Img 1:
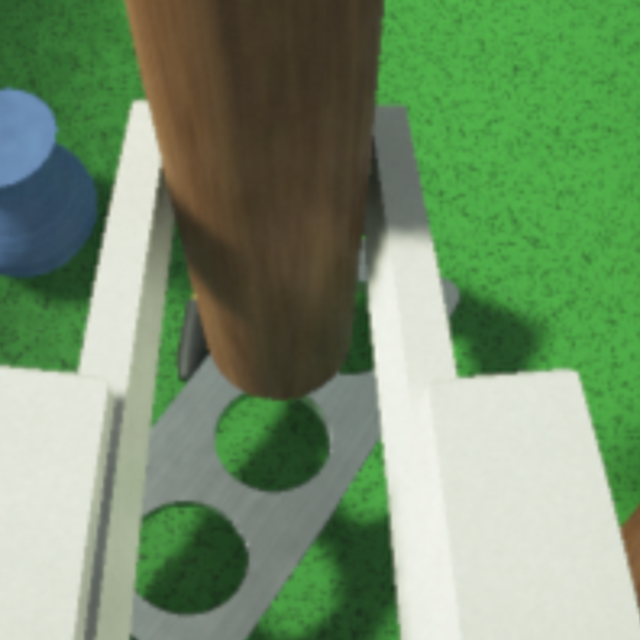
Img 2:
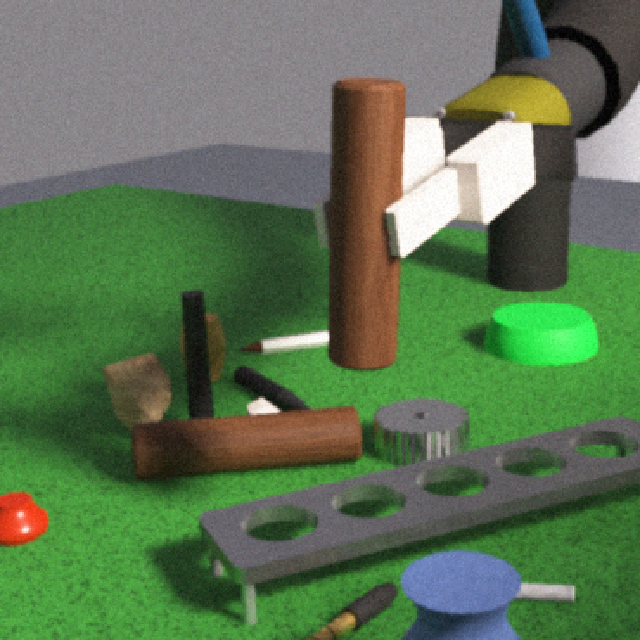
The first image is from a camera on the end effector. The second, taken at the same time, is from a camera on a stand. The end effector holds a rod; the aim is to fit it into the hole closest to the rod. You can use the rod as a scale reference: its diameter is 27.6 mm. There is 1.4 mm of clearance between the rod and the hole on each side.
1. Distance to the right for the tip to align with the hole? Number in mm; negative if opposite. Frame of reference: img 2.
+1
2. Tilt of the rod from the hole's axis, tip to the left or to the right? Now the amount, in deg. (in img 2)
3 degrees left
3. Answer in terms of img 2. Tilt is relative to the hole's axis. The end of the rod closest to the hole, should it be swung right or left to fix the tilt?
It should be swung right.
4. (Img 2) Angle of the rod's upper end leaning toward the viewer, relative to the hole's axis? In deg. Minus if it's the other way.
0
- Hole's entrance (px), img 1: [273, 437]
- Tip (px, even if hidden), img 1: [279, 338]
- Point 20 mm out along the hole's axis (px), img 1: [274, 413]
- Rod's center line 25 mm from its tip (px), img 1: [275, 282]
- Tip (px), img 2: [362, 361]
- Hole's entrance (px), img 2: [369, 500]
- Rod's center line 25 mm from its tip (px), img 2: [363, 300]
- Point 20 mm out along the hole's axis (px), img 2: [368, 456]
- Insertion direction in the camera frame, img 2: [0.03, 0.97, 0.26]
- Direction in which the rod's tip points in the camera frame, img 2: [-0.03, 0.96, 0.26]
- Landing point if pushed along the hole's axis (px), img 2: [366, 502]
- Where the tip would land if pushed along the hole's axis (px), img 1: [274, 431]
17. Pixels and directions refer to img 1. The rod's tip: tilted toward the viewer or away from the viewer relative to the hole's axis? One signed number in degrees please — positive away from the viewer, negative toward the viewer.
+2
